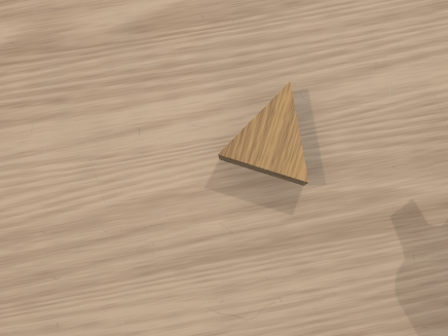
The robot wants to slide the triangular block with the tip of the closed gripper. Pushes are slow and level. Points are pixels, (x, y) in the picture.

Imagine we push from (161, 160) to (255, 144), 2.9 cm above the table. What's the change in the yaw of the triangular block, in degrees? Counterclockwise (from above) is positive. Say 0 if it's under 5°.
25
